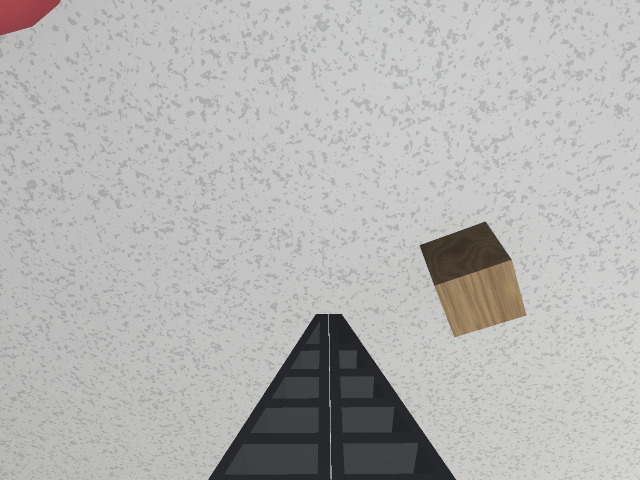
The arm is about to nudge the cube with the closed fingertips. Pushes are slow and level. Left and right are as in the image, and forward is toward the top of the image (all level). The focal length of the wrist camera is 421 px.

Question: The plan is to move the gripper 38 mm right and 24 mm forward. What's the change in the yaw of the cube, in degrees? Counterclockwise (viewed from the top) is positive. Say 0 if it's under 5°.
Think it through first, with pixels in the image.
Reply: The push goes from [328, 329] to [440, 276].
In the image, it goes mostly right.
The center of mass is at [470, 278].
The push's line passes above the center of mass.
Pushing right, above the center of mass, turns it clockwise.
Answer: -23
